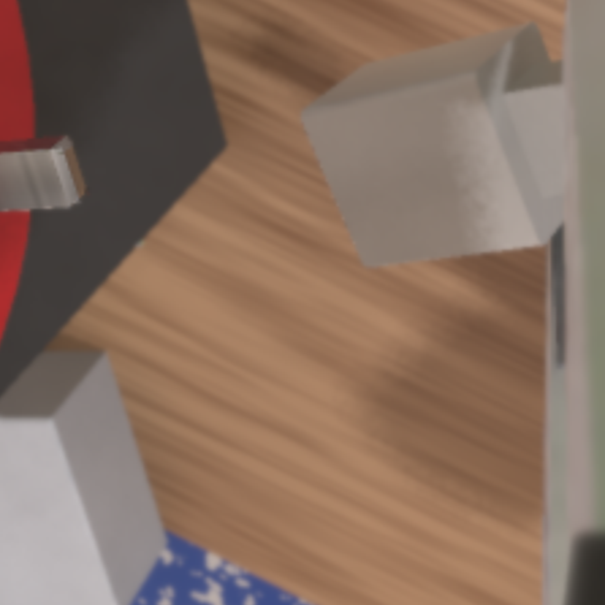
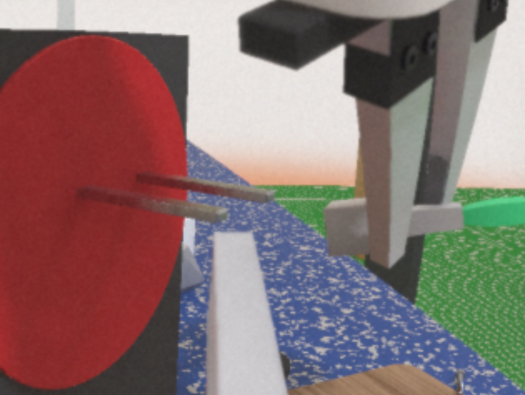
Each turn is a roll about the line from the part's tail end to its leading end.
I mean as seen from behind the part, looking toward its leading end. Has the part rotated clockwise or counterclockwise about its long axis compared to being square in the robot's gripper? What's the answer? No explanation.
Clockwise
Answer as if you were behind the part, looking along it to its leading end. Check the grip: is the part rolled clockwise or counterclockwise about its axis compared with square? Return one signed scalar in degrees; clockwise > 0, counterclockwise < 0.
21.1
